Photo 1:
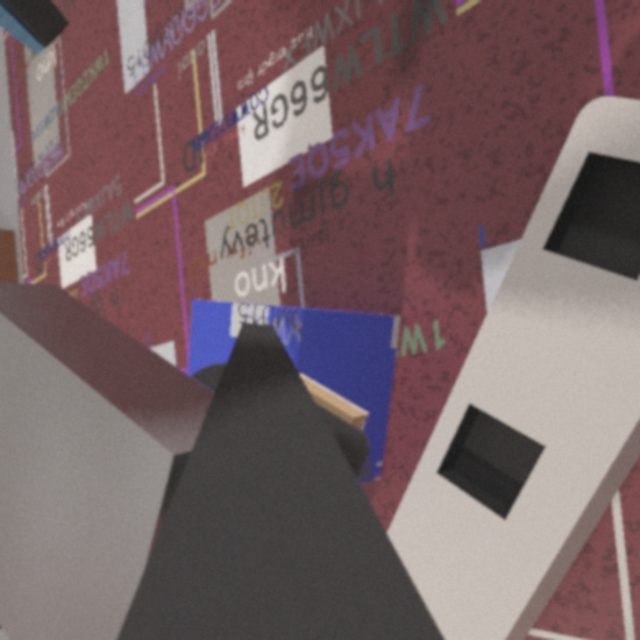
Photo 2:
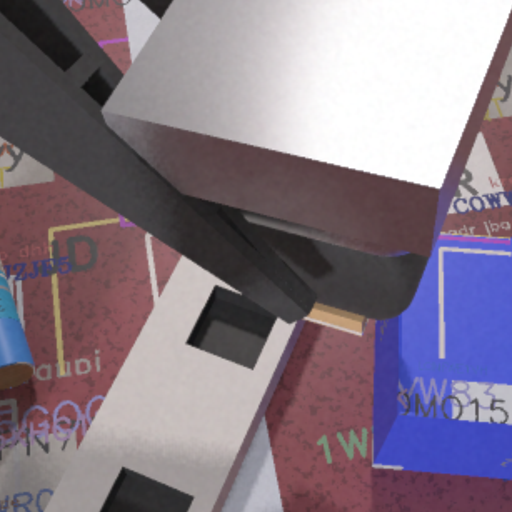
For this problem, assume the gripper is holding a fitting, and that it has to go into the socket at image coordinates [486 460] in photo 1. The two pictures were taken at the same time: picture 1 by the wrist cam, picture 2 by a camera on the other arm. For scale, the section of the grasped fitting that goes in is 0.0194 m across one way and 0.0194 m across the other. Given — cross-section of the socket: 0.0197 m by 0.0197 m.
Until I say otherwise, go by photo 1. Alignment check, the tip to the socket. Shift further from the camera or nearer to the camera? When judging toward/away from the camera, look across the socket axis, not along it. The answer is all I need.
nearer
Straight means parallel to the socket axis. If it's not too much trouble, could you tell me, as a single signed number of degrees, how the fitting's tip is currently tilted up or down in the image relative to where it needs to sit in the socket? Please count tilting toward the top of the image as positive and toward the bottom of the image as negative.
+5°
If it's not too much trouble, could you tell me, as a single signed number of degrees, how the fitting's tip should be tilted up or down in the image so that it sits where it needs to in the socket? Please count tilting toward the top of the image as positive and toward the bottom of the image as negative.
-5°
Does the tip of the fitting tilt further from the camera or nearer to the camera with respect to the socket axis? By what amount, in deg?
6° further
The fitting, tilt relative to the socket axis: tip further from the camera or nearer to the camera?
further
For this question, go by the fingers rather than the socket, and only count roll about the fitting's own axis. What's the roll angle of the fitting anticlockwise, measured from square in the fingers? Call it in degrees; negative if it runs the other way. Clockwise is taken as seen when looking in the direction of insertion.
-2
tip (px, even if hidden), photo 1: (330, 427)
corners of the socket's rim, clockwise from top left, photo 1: (469, 402), (546, 446), (505, 520), (435, 472)
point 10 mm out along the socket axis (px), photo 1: (464, 465)
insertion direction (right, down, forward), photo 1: [0.76, -0.05, 0.65]
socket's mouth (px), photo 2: (233, 326)
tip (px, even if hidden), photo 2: (335, 299)
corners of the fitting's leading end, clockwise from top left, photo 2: (317, 267), (376, 282), (355, 334), (295, 316)
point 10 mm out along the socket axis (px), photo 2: (232, 308)
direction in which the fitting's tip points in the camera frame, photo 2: [0.14, 0.46, 0.88]
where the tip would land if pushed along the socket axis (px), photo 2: (325, 348)
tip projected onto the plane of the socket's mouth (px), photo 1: (399, 419)
